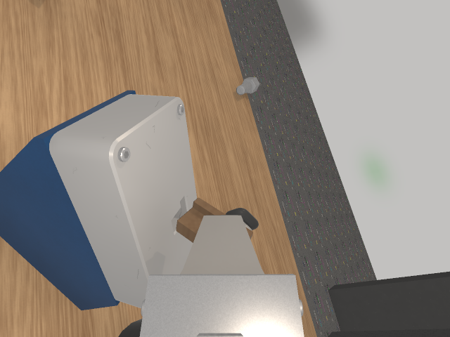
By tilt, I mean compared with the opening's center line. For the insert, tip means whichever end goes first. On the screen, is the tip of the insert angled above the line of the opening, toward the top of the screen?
Yes

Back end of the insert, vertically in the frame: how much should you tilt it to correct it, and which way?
20.5°, up

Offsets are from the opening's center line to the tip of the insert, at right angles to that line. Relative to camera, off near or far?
Near
